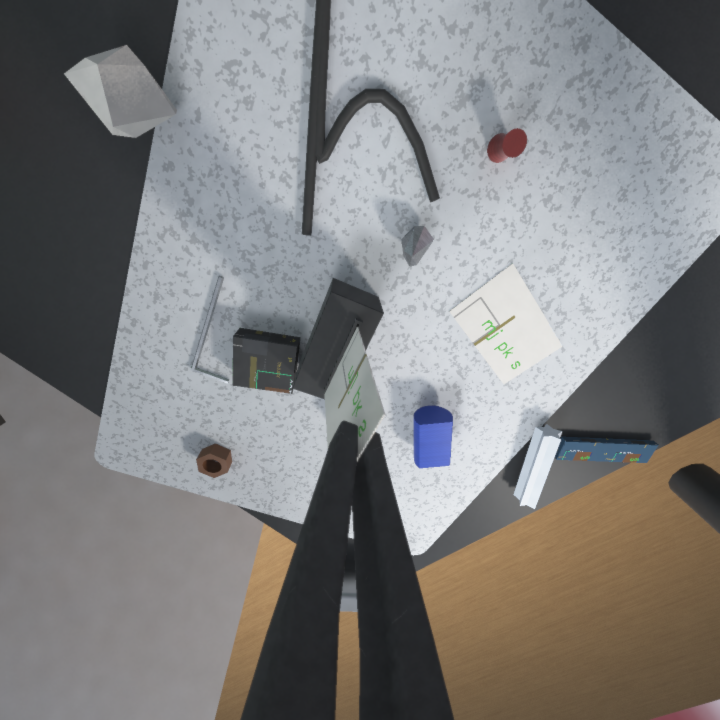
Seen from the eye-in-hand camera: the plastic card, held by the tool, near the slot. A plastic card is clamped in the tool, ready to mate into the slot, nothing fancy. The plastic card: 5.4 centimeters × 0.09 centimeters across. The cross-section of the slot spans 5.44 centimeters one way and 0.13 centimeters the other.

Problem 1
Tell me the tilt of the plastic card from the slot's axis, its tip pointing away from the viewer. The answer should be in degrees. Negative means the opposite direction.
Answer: -2
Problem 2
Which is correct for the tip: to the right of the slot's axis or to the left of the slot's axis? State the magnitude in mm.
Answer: 1.0 mm left
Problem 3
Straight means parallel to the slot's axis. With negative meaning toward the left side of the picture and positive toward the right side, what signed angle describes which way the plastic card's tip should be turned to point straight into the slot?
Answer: +5°
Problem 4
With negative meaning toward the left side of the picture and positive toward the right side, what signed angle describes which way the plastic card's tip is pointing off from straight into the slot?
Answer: -5°
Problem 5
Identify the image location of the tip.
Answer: (340, 362)
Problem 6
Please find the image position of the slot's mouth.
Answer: (342, 359)
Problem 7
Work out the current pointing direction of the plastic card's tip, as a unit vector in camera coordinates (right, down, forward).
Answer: [-0.13, -0.49, 0.86]
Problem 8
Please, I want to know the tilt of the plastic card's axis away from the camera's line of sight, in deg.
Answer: 30
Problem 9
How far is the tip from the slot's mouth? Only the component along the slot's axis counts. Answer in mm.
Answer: 2.2 mm
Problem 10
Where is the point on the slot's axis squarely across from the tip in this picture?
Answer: (342, 361)
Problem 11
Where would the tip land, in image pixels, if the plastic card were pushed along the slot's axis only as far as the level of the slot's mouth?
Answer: (340, 361)
